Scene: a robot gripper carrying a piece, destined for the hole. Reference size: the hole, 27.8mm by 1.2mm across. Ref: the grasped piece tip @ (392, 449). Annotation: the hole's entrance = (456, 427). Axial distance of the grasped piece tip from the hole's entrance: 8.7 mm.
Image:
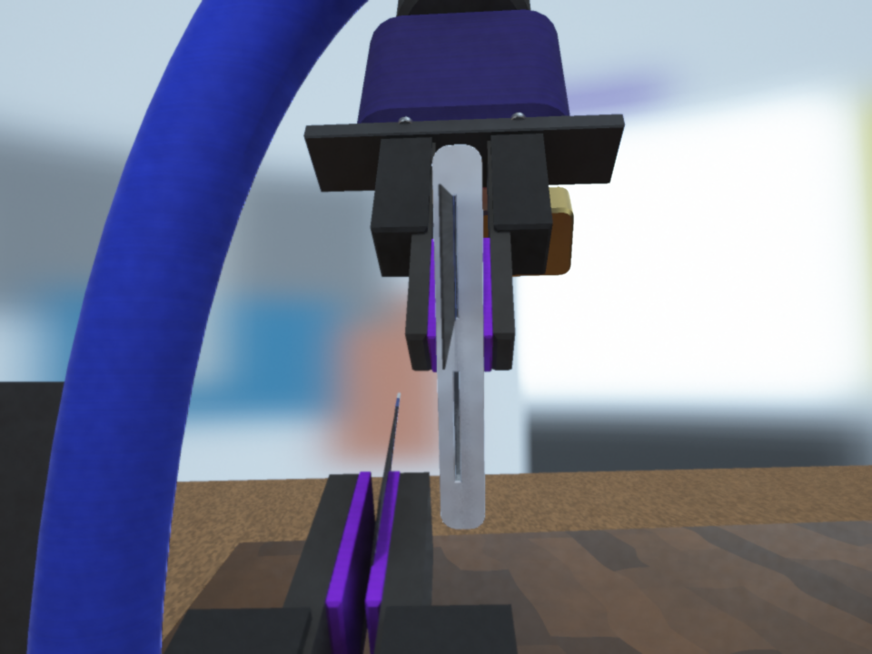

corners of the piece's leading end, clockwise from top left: (397, 394), (400, 395), (387, 503), (384, 502)
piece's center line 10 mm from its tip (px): (389, 467)
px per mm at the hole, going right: 4.1
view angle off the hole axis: 21°
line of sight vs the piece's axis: 22°
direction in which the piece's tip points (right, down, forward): [-0.01, -0.17, 0.99]
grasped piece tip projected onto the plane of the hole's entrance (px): (397, 435)
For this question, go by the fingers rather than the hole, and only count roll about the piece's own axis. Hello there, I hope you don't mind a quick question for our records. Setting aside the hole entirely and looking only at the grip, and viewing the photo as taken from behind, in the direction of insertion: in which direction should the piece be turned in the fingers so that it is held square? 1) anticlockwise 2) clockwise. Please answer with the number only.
1
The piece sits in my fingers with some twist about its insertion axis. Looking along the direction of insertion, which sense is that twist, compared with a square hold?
Clockwise
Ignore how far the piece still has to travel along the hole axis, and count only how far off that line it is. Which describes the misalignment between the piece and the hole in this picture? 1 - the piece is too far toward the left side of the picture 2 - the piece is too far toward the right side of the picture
1
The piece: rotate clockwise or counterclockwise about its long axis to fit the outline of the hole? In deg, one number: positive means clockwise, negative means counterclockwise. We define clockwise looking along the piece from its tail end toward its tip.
-9
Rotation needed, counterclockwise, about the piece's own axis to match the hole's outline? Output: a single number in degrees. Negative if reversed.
9
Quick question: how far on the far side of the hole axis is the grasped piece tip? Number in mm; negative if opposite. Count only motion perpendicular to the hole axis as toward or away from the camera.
5
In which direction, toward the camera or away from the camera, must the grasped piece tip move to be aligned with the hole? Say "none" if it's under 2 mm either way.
toward
